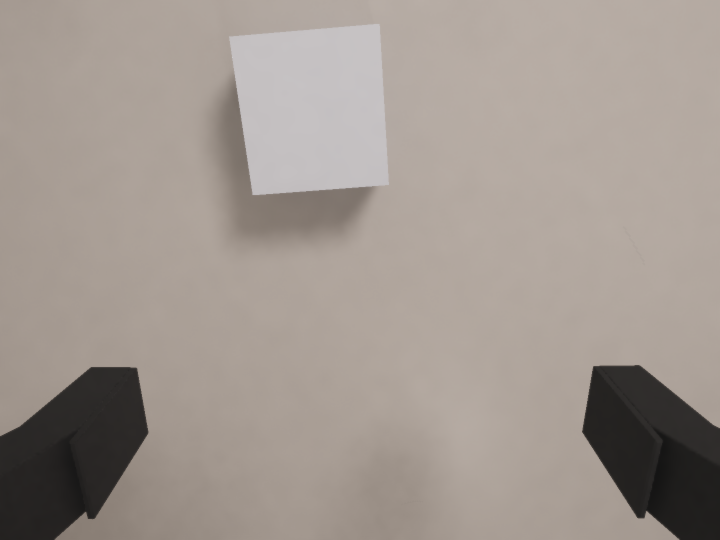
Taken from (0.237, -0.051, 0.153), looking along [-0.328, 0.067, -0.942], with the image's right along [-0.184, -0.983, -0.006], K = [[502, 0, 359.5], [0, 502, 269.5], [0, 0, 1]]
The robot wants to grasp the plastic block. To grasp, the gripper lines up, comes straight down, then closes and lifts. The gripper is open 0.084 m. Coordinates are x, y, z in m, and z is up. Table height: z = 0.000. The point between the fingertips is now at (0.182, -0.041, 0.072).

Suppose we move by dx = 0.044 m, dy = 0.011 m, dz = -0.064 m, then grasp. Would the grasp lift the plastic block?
Yes.
